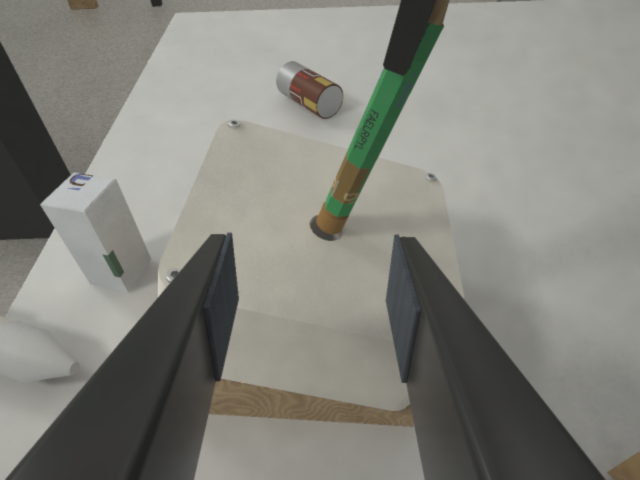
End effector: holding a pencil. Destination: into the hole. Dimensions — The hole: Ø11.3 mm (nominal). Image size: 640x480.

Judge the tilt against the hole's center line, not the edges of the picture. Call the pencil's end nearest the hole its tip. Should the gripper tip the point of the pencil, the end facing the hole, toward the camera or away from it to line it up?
Away from it

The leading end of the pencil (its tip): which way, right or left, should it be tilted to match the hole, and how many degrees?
Right, 2°

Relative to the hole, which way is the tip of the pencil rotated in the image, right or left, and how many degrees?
Left, 2 degrees

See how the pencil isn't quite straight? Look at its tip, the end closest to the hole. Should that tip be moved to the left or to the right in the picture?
Right
